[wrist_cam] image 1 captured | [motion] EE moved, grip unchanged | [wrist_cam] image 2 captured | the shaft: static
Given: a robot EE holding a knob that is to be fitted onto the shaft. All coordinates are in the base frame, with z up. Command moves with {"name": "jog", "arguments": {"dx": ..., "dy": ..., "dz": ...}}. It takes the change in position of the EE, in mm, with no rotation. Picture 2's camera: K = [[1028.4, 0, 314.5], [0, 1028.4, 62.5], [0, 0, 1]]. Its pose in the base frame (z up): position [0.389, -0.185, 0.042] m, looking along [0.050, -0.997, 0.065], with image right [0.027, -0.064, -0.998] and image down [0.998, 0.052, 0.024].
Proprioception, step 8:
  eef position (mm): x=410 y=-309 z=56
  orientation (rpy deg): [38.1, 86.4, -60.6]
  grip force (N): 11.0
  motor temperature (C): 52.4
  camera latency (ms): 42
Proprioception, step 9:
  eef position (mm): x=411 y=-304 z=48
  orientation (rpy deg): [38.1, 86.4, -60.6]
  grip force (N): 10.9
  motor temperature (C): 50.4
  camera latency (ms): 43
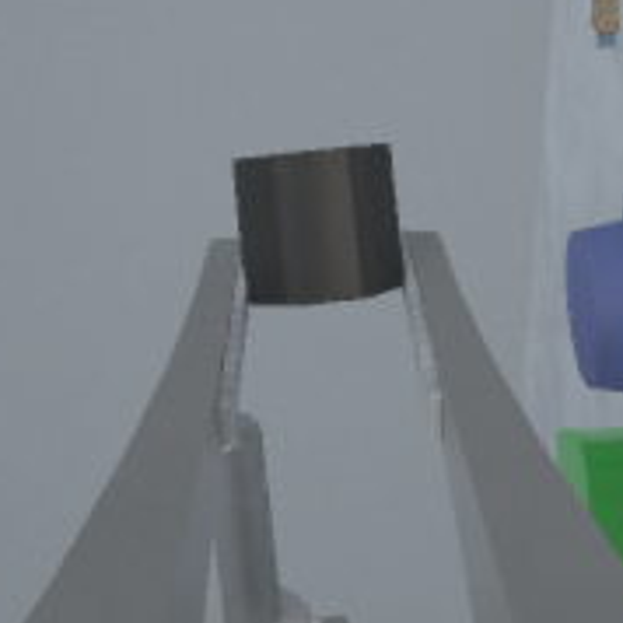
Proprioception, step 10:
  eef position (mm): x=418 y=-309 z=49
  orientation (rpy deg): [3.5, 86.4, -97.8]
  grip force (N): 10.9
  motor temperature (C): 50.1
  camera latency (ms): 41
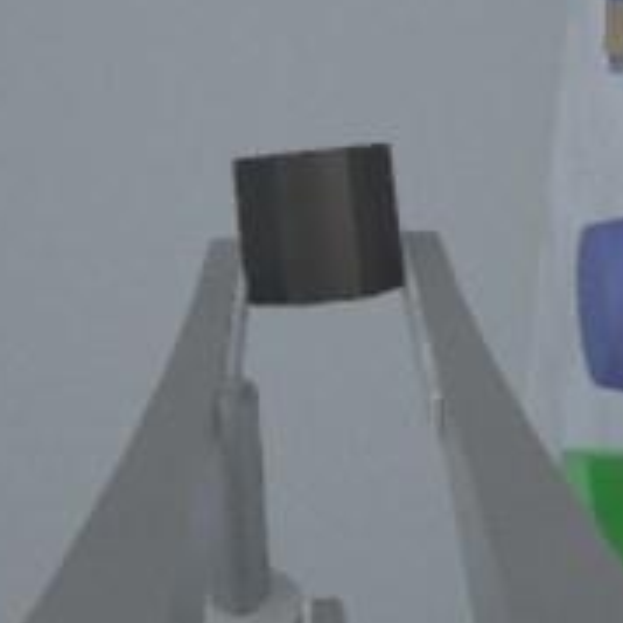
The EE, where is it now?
x=418 y=-309 z=49

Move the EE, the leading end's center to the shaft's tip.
{"name": "jog", "arguments": {"dx": 10, "dy": 0, "dz": 12}}

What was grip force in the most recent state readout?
10.9 N
